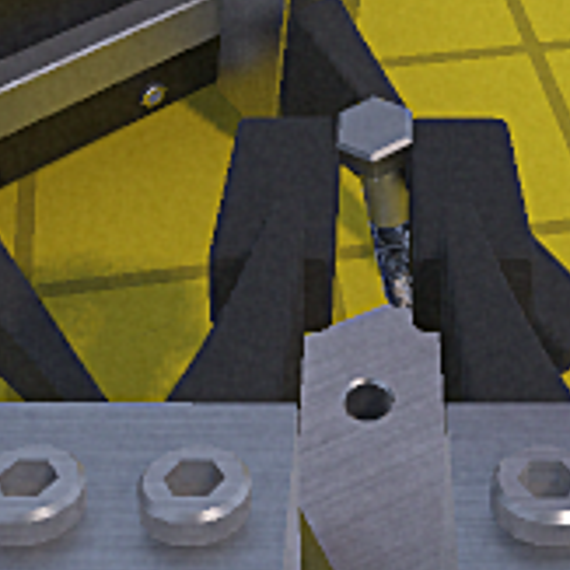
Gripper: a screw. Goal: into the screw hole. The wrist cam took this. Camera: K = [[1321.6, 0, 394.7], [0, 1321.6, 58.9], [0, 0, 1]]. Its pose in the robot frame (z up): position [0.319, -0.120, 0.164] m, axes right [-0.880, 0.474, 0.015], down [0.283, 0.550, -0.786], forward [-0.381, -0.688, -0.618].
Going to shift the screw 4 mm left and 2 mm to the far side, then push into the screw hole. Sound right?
No. Swing the screw's top 7 degrees right and 8 degrees to the far side, pivoting on its tip. Then make that move, and guide it straight in.

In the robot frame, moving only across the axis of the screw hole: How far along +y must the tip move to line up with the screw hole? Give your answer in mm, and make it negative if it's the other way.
-4

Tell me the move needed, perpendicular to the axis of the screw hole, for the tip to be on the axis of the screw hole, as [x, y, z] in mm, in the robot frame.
[3.1, -3.5, 0.0]

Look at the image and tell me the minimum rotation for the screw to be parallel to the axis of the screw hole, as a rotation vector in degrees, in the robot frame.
[3, -10, 0]
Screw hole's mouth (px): [367, 399]
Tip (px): [404, 291]
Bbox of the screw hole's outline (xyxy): [344, 380, 390, 418]
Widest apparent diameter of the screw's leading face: 40 px
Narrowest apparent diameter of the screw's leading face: 34 px
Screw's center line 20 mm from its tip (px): [384, 187]
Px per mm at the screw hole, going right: 7.6
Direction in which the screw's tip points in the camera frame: [0.11, 0.69, 0.71]
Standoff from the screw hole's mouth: 23 mm
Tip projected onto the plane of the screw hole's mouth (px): [401, 410]
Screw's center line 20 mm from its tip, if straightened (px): [407, 168]
